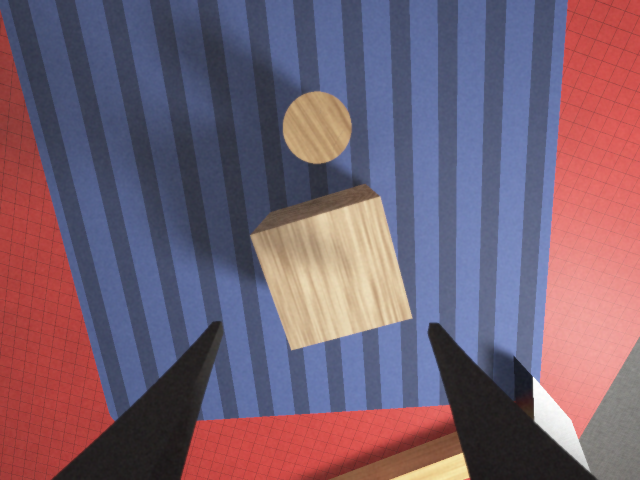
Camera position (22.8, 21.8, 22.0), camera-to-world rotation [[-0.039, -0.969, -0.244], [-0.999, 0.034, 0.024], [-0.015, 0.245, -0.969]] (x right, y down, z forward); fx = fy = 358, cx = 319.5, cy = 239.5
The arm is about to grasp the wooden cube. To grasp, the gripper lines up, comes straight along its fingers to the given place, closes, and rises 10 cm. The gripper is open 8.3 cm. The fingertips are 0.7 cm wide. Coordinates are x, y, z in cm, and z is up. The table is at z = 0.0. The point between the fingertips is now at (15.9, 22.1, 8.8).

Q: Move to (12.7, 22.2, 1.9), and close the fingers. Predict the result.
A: The fingers miss it, and close on air.
